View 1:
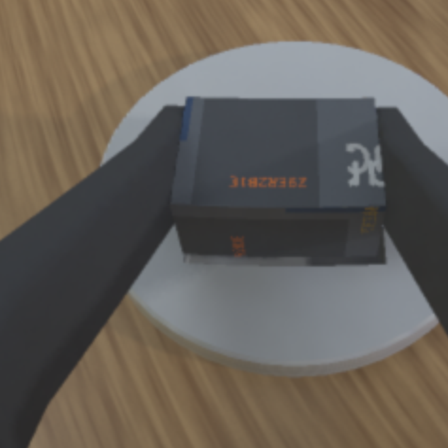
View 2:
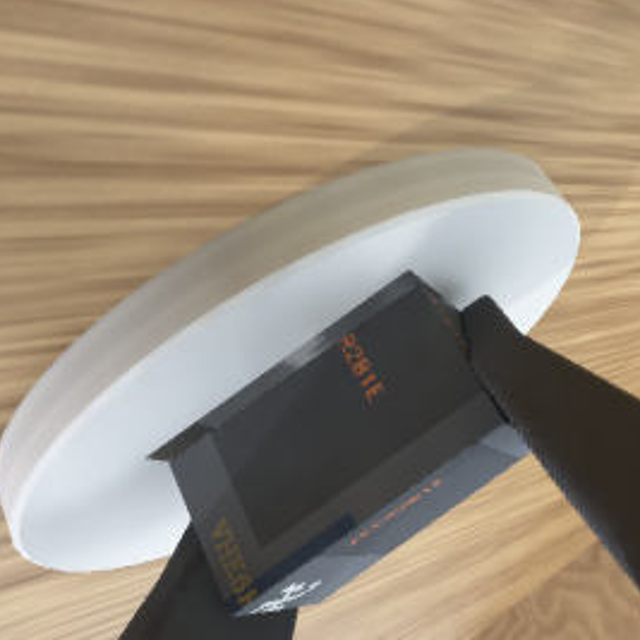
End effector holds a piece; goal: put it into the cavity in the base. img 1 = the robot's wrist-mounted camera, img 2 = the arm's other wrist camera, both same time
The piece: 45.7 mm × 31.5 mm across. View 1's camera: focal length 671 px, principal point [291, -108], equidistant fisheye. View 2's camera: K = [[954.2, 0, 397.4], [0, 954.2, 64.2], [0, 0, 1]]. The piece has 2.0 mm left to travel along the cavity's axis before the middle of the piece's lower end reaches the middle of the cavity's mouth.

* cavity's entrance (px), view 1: [285, 208]
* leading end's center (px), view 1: [280, 203]
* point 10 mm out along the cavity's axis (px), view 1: [285, 186]
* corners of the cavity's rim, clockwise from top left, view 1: [196, 153], [375, 154], [386, 264], [183, 263]
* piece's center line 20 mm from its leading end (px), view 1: [279, 157]
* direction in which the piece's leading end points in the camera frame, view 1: [0.00, 0.86, 0.51]
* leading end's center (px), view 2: [331, 386]
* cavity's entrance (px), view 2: [319, 380]
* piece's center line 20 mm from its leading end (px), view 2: [392, 501]
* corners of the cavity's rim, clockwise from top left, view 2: [144, 458], [409, 269], [465, 315], [245, 472]
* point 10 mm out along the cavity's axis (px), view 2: [348, 435]
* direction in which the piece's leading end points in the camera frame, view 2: [-0.49, -0.69, 0.52]
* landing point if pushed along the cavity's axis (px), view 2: [326, 376]
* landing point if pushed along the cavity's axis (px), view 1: [280, 207]

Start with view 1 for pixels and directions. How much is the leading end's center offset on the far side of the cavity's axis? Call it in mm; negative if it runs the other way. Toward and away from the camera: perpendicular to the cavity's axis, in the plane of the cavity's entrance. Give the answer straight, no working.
0
